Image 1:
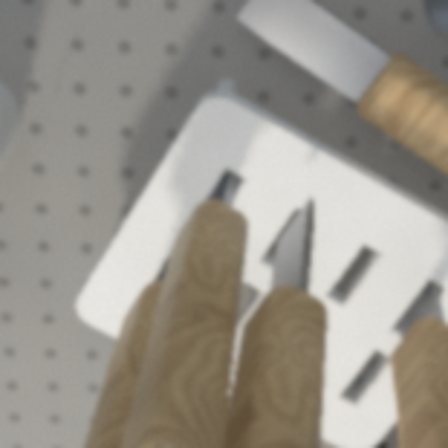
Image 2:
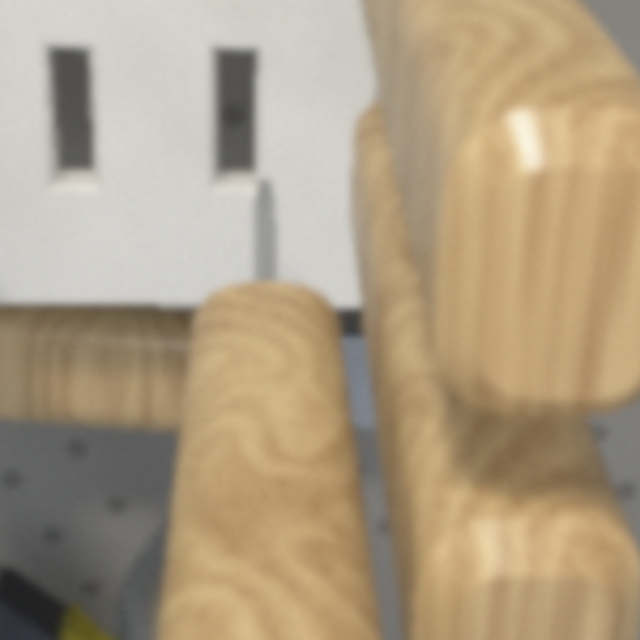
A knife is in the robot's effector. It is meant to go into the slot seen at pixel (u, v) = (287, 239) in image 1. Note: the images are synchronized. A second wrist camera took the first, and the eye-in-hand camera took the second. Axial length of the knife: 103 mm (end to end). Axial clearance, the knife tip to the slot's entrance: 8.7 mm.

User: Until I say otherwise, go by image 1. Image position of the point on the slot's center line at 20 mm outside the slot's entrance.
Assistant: (285, 290)
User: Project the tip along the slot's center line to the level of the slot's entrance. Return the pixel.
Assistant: (297, 199)
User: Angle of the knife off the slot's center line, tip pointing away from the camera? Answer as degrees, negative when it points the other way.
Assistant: -4
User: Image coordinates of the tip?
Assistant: (296, 219)
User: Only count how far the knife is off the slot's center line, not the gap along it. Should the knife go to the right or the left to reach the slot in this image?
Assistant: The left
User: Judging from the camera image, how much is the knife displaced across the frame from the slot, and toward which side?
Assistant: 1.8 mm toward the right
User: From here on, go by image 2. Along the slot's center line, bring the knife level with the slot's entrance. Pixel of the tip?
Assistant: (265, 203)
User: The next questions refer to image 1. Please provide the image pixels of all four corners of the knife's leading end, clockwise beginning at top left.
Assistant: (309, 196), (314, 199), (283, 241), (279, 239)
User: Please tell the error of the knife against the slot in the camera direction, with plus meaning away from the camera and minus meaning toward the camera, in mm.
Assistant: -9.6 mm
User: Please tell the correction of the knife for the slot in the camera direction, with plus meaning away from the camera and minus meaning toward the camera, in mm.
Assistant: +9.6 mm
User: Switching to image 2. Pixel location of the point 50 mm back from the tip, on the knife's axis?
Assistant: (267, 473)
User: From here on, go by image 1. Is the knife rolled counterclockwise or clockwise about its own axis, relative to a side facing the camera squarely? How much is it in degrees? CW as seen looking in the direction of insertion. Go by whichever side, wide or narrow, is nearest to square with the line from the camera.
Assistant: Clockwise, 25 degrees
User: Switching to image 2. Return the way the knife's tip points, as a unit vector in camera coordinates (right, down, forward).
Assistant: [-0.01, -0.34, 0.94]
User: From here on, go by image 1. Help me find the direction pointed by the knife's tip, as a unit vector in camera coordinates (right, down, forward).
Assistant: [0.03, -0.44, 0.90]
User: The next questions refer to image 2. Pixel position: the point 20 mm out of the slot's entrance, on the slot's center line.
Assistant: (230, 192)
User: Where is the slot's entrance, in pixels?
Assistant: (235, 121)
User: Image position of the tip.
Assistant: (264, 235)
